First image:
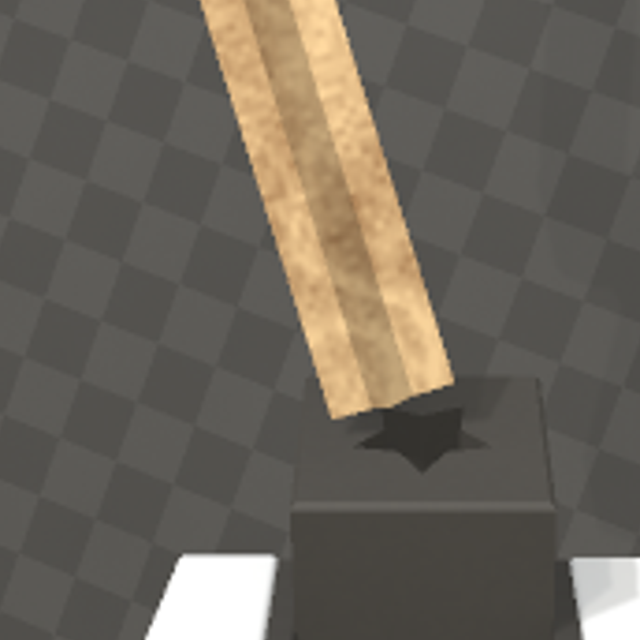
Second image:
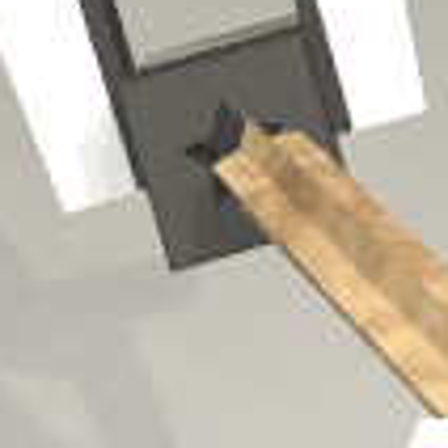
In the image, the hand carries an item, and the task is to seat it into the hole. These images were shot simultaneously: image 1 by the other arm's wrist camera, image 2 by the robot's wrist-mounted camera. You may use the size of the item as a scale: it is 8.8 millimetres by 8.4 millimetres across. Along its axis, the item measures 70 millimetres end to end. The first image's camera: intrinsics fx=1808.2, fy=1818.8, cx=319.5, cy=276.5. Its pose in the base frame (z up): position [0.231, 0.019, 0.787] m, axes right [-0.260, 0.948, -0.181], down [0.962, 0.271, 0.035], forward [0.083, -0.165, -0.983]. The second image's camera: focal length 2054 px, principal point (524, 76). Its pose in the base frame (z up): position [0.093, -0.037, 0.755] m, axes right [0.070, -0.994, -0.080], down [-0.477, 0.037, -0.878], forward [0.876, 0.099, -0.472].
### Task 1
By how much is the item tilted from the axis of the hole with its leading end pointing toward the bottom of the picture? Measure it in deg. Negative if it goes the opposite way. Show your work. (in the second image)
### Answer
Leading end at (259, 162)
30 mm back along its center line: (402, 306)
If it were straight, that would be at (251, 210)
The difference has a component of 106.2 px toward the bottom of the picture
At about 13.01 px/mm, that's 106.2 / 13.01 = 8.2 mm
Its back end leans asin(8.2 / 30) = 16° that way, so its leading end points toward the top of the picture
Answer: -16
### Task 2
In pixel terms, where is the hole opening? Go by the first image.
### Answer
(422, 435)
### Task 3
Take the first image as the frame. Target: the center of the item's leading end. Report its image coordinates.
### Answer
(394, 398)
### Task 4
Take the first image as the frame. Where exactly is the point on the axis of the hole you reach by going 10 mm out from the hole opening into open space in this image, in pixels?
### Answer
(421, 304)
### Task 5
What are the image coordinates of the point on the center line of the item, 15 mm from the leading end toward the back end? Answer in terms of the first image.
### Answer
(329, 190)
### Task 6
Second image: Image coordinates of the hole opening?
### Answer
(235, 153)
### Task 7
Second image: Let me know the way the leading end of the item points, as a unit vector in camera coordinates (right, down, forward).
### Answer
[-0.47, -0.34, 0.81]
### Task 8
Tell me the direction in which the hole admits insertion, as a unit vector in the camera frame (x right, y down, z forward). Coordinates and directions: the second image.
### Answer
[-0.11, -0.08, 0.99]
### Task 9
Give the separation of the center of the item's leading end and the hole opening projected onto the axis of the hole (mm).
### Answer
2.3
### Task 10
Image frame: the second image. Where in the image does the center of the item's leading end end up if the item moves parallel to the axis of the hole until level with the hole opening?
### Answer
(260, 159)
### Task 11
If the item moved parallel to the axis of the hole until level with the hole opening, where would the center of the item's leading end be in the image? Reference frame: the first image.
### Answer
(394, 426)
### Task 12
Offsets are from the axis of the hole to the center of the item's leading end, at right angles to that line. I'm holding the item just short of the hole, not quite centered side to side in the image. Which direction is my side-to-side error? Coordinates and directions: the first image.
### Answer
Leftward.
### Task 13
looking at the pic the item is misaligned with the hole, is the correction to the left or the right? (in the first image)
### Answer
to the right
